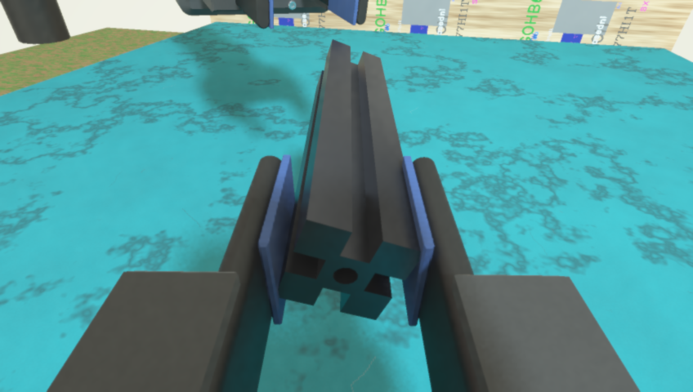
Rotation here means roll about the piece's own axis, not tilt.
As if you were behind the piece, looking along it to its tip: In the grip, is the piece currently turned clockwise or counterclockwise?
clockwise
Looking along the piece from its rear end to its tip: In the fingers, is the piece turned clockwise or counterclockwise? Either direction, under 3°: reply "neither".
clockwise
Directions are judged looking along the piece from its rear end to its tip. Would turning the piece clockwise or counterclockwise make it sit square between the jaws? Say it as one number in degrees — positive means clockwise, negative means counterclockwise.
-20
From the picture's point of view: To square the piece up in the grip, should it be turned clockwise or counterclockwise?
counterclockwise
